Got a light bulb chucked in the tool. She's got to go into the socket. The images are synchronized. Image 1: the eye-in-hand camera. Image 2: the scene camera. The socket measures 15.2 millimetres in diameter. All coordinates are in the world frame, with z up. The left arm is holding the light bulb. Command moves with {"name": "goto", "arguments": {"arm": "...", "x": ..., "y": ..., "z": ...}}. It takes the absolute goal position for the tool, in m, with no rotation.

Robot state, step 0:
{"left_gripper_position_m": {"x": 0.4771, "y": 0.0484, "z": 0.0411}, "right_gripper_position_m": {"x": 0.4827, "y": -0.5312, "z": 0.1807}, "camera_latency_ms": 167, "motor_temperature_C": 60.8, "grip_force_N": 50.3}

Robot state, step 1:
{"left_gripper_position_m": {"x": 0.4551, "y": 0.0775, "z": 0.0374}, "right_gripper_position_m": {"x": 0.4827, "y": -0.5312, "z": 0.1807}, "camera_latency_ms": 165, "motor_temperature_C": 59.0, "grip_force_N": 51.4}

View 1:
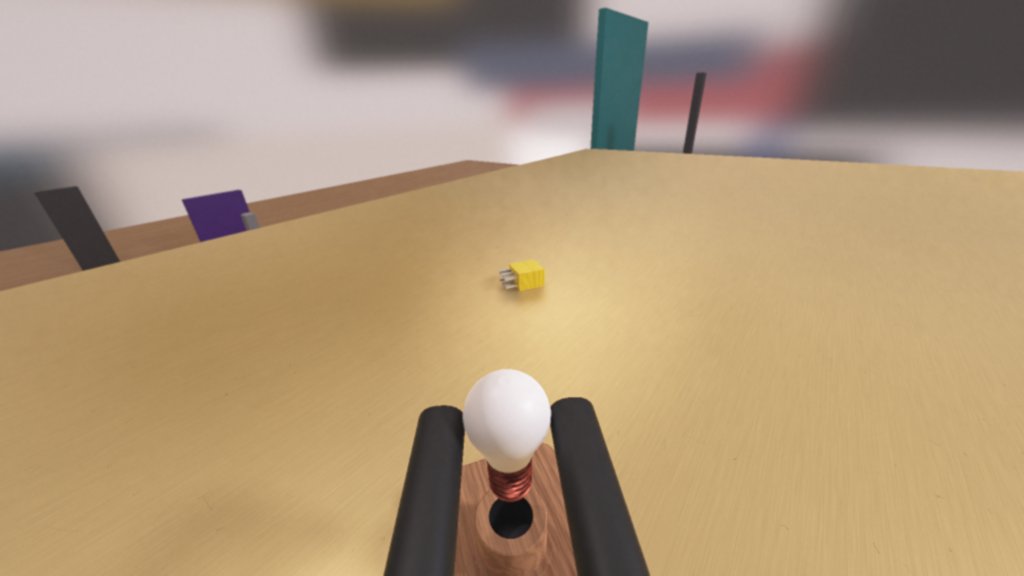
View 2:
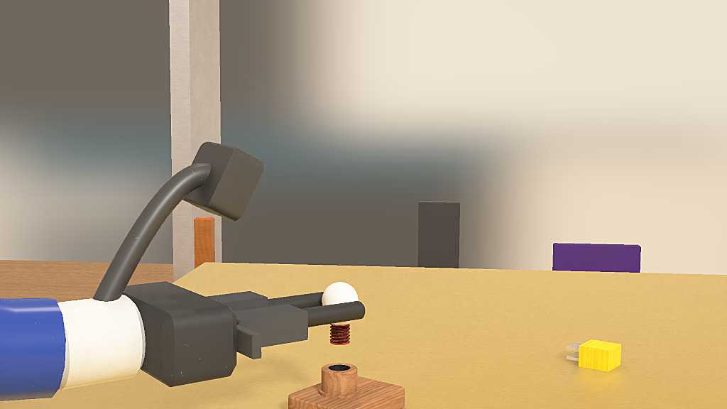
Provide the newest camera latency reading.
165 ms
